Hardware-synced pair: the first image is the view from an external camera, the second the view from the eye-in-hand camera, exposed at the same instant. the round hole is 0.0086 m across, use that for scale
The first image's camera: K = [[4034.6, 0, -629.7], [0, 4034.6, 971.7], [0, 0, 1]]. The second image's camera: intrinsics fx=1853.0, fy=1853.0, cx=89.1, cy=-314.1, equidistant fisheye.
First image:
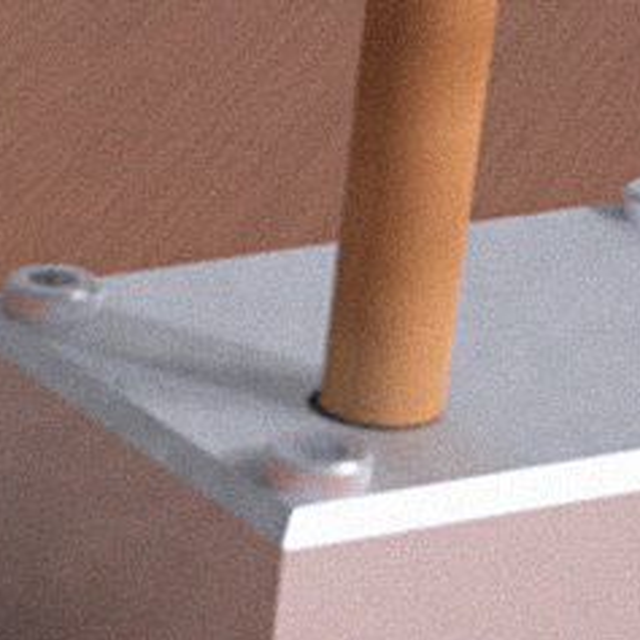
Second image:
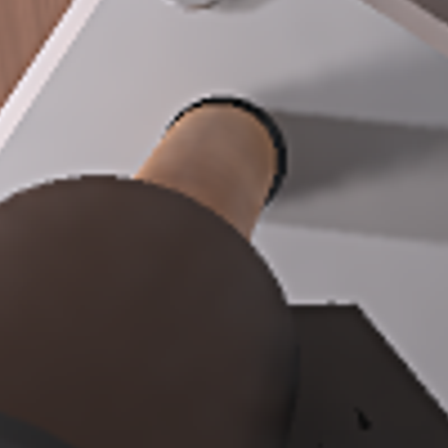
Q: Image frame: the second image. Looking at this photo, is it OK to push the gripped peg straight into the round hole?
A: Yes. It's lined up and straight, so guide it straight in.
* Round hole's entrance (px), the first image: (374, 405)
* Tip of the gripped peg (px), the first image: (381, 403)
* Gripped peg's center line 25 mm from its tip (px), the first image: (428, 21)
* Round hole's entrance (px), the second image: (223, 158)
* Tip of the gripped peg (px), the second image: (218, 161)
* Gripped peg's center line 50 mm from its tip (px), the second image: (92, 383)
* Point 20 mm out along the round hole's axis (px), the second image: (188, 223)
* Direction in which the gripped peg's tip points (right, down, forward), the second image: [0.17, 0.06, 0.98]
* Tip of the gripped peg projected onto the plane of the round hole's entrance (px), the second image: (218, 160)
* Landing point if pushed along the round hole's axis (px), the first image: (380, 405)
